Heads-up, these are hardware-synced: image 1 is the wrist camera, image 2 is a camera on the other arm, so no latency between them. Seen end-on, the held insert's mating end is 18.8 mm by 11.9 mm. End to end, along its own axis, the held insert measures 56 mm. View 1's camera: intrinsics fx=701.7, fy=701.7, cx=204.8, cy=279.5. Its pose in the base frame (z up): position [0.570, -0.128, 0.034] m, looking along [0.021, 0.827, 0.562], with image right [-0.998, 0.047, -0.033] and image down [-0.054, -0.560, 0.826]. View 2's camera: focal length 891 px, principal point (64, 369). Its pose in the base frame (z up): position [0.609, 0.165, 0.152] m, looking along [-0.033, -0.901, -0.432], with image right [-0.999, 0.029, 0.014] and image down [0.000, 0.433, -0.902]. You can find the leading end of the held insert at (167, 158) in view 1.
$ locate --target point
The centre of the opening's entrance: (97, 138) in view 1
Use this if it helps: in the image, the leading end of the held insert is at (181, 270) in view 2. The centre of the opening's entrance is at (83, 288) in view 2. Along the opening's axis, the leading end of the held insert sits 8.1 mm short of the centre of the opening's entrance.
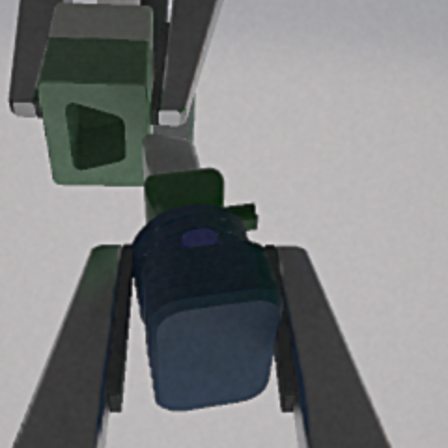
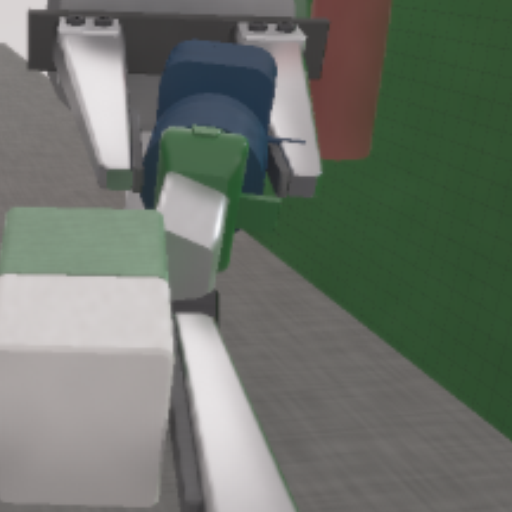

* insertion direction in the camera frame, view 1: [-0.01, -0.78, 0.63]
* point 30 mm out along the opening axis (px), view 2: (87, 192)
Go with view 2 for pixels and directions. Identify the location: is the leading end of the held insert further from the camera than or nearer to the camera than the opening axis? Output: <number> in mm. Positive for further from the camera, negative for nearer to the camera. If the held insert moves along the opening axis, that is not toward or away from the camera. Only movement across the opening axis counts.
3
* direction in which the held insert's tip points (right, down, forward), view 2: [-0.22, 0.66, -0.72]
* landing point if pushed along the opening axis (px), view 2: (184, 299)
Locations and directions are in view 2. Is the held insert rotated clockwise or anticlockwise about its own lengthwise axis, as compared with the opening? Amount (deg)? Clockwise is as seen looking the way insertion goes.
anticlockwise, 1.0°
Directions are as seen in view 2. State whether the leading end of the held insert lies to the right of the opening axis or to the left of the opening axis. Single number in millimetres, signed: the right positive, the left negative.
17
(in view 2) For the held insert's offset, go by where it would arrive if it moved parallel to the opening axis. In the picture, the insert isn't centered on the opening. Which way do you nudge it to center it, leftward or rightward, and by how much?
Leftward, 17 mm
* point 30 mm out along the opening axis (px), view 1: (84, 231)
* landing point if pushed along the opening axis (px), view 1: (168, 135)
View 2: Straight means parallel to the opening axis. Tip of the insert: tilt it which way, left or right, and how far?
10.4° to the right
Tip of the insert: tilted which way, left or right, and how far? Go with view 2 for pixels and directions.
10.4° to the left
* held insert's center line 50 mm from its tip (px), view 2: (211, 134)
